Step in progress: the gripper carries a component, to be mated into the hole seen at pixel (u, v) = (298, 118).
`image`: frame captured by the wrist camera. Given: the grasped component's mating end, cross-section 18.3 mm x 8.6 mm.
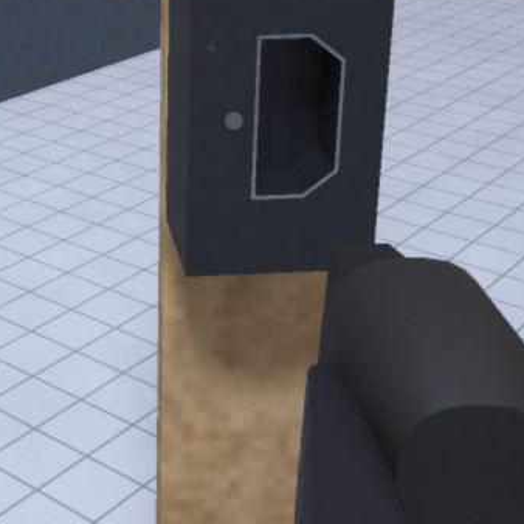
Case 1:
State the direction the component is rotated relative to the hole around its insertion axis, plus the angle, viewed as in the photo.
clockwise, 2°
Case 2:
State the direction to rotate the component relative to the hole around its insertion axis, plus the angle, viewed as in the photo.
counterclockwise, 2°
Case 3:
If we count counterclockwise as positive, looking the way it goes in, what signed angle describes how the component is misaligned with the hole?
-2°
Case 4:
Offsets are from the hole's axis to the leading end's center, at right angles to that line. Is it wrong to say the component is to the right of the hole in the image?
Yes
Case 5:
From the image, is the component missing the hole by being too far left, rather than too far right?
Yes
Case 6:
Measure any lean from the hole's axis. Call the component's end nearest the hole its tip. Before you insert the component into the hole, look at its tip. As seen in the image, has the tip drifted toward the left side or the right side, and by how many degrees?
The right side, 2 degrees
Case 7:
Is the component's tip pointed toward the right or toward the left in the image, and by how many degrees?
Toward the right, 2°
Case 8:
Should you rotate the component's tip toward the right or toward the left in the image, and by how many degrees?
Toward the left, 2°
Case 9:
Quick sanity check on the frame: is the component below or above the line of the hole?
Below
